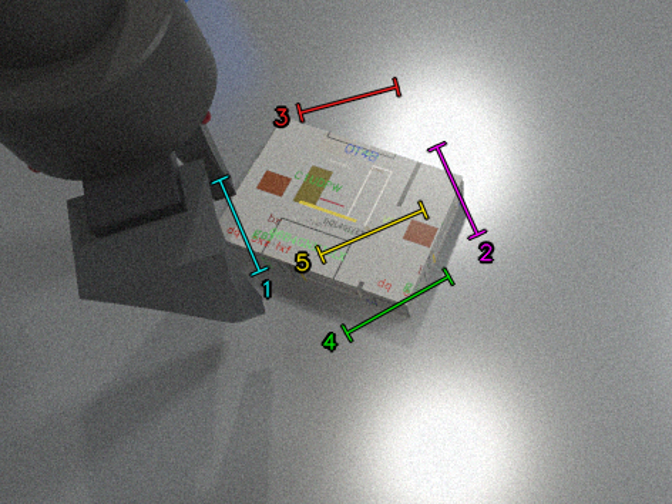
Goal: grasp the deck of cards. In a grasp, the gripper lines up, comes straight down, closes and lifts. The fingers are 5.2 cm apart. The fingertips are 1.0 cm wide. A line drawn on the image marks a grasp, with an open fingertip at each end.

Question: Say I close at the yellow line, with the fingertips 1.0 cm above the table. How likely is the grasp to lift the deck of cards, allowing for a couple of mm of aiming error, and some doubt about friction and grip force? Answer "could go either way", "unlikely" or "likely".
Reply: unlikely
